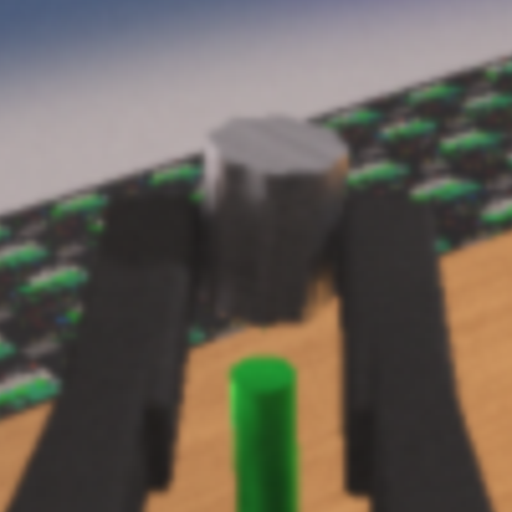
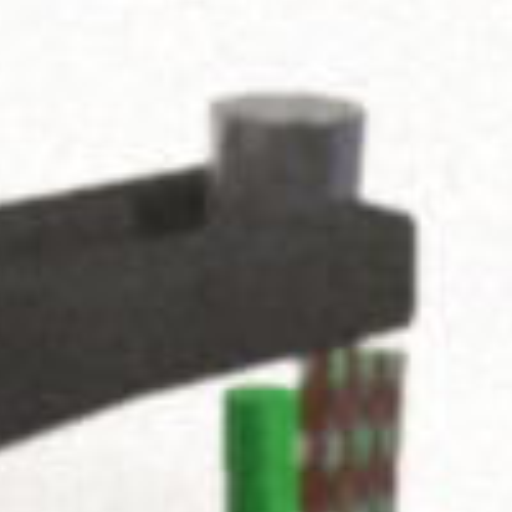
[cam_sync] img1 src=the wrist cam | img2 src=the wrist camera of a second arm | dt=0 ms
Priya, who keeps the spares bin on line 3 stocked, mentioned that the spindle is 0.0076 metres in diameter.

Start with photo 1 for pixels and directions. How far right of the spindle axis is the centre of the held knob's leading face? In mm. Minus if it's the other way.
0.5

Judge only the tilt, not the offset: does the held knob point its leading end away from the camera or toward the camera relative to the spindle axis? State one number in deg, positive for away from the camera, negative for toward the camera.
0

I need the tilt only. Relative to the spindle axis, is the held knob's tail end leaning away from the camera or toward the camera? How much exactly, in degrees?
0°

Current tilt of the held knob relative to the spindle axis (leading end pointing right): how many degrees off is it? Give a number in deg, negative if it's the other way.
-6

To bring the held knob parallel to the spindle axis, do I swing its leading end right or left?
right

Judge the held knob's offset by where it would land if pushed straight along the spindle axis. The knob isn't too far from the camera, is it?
Yes, it is.

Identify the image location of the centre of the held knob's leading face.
(264, 295)

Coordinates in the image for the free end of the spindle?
(262, 373)

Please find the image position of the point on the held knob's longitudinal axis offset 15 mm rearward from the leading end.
(275, 174)

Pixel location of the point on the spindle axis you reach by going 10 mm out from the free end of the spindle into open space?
(259, 296)

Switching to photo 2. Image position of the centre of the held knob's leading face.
(278, 302)

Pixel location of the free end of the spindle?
(256, 391)

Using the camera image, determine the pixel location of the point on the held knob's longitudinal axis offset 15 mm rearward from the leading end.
(286, 146)

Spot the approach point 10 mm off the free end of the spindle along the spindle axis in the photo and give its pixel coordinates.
(254, 292)

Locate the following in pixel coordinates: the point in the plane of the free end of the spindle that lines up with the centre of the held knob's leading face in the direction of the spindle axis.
(279, 387)

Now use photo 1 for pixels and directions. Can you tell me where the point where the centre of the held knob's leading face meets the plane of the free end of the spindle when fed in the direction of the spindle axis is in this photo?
(266, 360)

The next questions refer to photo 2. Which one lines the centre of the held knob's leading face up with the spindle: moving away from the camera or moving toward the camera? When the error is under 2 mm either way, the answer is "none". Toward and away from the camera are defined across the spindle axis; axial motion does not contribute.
none
